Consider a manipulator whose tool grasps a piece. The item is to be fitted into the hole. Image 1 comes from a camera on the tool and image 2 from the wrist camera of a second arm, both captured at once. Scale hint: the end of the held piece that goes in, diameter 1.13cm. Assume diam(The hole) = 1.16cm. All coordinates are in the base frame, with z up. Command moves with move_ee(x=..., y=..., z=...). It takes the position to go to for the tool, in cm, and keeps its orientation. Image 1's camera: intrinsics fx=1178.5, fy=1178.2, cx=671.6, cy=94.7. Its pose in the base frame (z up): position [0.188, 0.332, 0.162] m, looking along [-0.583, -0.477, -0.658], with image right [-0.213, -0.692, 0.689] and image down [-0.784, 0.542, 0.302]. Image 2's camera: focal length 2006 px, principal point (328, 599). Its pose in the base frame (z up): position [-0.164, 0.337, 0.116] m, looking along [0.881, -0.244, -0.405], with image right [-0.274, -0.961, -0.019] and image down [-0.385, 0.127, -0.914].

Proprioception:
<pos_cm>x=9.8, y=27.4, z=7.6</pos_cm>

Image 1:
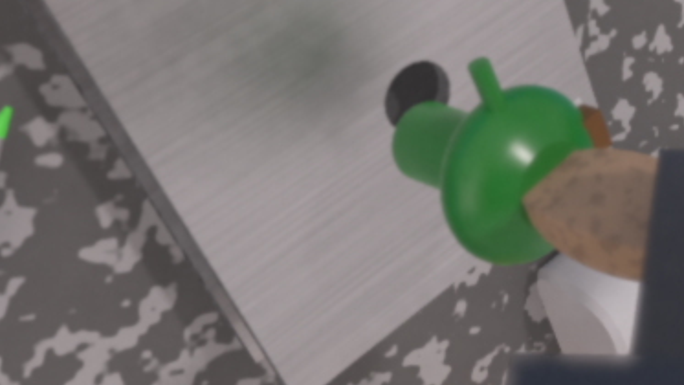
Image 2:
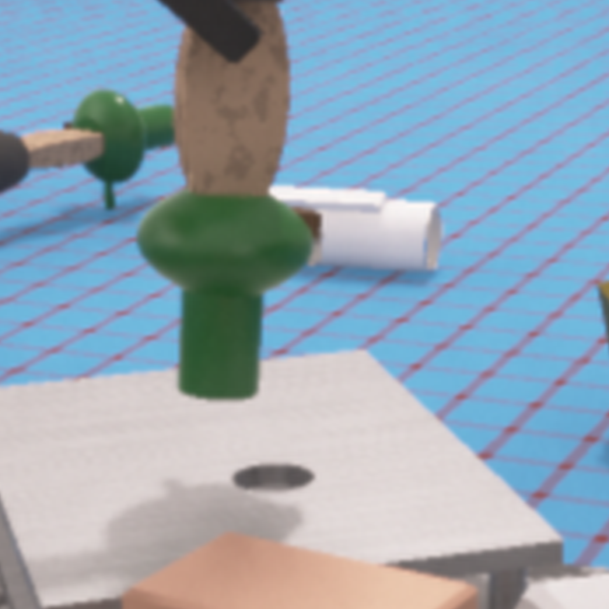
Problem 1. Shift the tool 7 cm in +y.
move_ee(x=9.8, y=34.4, z=7.6)
